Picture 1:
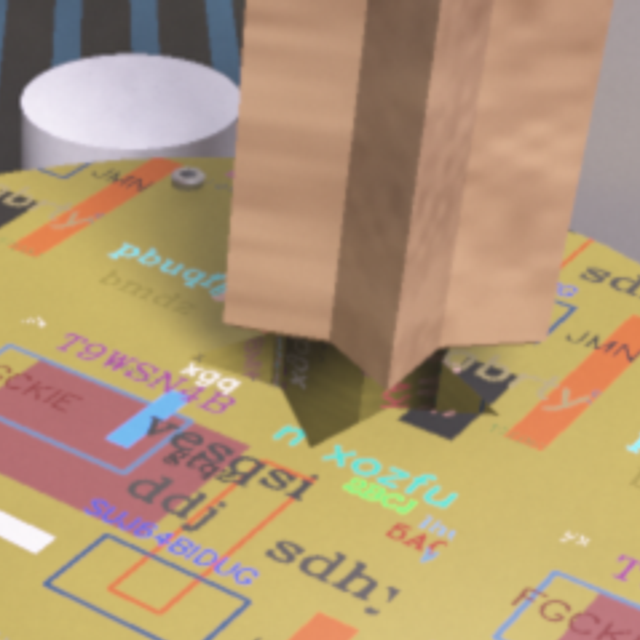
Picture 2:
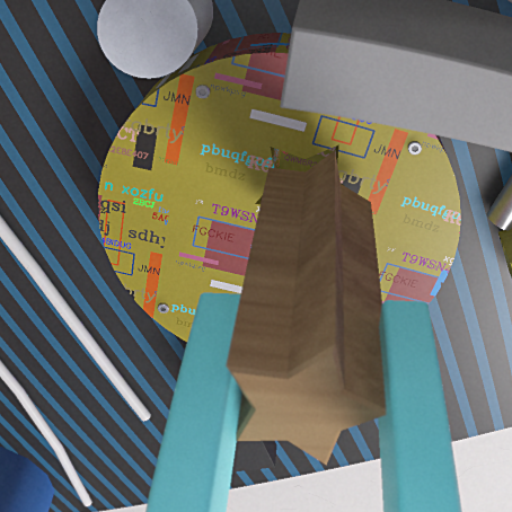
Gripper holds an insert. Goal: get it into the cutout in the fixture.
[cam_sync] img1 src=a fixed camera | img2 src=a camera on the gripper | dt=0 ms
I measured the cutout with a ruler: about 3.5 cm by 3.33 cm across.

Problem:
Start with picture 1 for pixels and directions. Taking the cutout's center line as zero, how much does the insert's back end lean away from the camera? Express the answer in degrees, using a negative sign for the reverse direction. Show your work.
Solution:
If it were straight, the insert would be seen about 60° from end-on
It's seen about 62° from end-on
Its back end leans 62 - 60 = 2° away from the camera, so its tip points towards the camera
So: 2
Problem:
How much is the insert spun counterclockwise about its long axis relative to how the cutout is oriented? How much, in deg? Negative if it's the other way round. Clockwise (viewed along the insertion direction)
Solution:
14
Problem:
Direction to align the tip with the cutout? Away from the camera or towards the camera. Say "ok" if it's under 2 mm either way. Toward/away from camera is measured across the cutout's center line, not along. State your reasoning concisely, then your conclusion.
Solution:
Picture 1: tip at (381, 313), cutout at (351, 359)
Picture 2: tip at (314, 198), cutout at (306, 187)
Let g be the gap along the axis, d the offset away from picture 1's camera, and s the offset to the right in picture 1
s ≈ 2.6 mm
In picture 1 it looks 5.2 mm out along the axis: 0.85 g + 0.53 d = 5.2
In picture 2 it looks 3.3 mm out along the axis: 0.46 g - 0.85 d - 0.24 s = 3.3
Solving: g = 6.7 mm, d = -1.0 mm
So: ok
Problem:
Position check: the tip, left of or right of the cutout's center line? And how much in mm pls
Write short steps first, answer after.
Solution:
Tip at (381, 313), cutout at (351, 359)
Gap along the axis ≈ 6.8 mm
Pushed straight in, it lands at (374, 366)
Its miss has a component of 23.7 px right
Scale that way ≈ 9.1 px/mm
Offset = 23.7 / 9.1 = 2.6 mm
So: 2.6 mm right
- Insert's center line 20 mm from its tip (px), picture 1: (404, 138)
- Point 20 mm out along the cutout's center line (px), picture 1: (370, 196)
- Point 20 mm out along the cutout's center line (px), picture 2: (304, 217)
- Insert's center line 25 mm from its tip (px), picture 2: (312, 237)
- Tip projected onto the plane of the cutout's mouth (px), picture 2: (315, 188)
